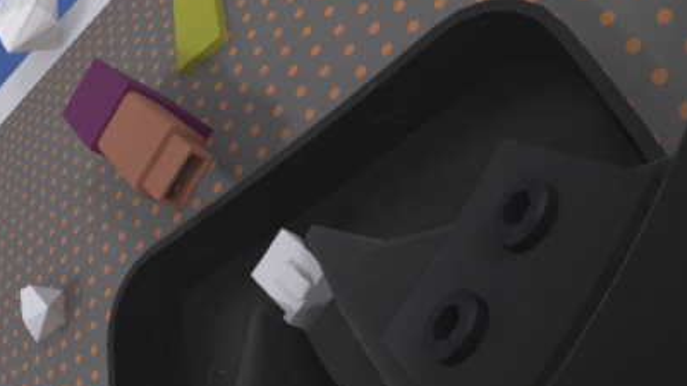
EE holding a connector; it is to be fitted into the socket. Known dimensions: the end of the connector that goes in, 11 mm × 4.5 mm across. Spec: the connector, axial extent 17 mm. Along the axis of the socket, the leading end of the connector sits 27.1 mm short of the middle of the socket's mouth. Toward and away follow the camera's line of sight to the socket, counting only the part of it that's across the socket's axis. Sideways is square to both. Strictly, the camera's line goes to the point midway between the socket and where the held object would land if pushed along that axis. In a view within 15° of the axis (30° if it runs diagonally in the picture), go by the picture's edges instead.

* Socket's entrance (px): (186, 179)
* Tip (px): (274, 255)
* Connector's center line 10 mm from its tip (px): (299, 279)
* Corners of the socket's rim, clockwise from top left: (191, 152), (209, 161), (181, 206), (163, 198)
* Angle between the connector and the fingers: 21°
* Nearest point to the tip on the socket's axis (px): (250, 238)
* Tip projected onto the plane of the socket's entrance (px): (208, 197)
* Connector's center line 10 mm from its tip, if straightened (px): (304, 281)
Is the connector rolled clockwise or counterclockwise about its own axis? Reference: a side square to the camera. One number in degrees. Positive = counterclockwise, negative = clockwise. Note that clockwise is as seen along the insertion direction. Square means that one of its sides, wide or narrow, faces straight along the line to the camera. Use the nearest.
14
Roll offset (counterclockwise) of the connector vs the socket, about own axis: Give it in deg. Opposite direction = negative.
-1
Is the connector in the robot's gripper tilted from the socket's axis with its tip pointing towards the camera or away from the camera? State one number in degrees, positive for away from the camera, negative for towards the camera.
7
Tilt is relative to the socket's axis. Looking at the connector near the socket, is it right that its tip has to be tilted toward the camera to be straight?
Yes
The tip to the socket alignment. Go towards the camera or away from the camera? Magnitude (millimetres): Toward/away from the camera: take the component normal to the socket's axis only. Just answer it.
Towards, 8.0 mm
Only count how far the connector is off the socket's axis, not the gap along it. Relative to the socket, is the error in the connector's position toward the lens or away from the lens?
Away from the lens
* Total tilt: 8°
